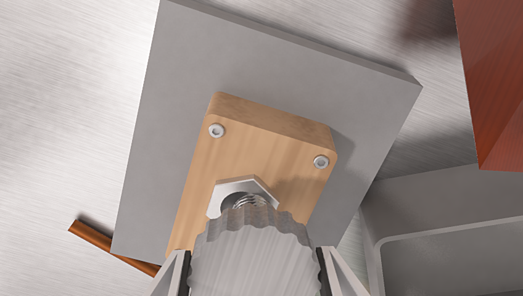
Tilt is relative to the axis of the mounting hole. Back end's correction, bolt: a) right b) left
b
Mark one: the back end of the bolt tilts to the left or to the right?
right
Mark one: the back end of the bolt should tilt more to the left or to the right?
left
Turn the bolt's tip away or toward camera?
toward
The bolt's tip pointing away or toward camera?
away
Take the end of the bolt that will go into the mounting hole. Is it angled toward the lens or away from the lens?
Away from the lens
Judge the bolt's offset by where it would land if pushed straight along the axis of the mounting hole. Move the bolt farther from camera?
Yes
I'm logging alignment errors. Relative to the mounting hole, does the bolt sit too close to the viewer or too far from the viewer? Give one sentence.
It sits too close to the viewer.
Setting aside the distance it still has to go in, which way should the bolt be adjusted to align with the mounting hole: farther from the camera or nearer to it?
Farther
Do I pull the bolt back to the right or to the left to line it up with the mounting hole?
left
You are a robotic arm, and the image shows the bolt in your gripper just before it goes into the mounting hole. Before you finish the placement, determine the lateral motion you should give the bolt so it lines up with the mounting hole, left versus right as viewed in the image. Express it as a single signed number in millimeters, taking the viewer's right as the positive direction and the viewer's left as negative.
-3.9 mm
